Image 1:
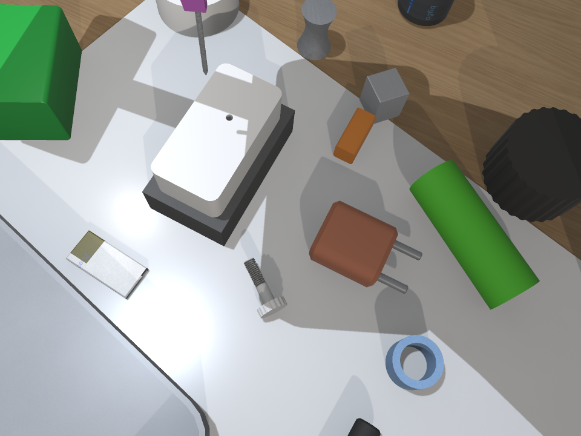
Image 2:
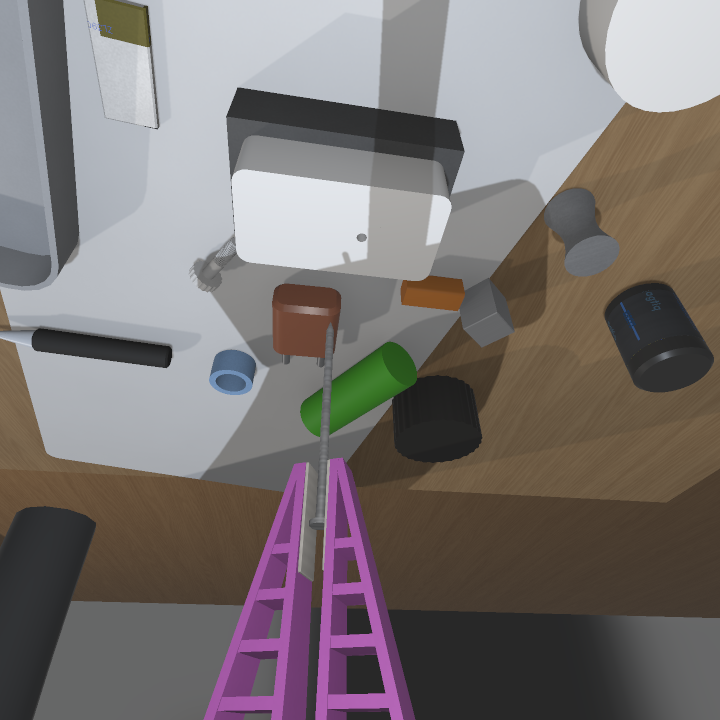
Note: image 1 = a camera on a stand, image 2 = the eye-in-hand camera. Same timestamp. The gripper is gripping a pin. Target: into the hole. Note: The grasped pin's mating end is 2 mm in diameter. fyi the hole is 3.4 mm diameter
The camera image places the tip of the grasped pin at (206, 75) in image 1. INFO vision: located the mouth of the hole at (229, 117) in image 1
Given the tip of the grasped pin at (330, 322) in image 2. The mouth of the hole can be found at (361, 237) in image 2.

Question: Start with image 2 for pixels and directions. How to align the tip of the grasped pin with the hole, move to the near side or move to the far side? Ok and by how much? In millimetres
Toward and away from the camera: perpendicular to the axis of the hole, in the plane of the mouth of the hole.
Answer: 3.8 mm to the far side
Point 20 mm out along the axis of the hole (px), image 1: (227, 93)
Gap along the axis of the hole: 42.6 mm
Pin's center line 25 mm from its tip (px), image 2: (326, 401)
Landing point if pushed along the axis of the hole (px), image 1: (214, 129)
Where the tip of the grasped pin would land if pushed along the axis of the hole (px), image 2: (335, 227)
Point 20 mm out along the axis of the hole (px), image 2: (361, 278)
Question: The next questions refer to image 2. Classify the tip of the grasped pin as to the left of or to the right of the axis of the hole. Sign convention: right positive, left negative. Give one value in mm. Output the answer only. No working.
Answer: -8.6
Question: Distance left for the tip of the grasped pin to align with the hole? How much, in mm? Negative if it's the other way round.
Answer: -8.6
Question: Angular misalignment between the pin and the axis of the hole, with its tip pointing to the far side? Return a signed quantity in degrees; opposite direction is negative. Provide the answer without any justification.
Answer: -1
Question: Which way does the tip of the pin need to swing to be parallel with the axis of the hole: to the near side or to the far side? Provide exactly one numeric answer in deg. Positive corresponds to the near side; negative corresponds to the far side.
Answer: -1
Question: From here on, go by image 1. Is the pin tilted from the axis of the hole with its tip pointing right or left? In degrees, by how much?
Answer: 1° left
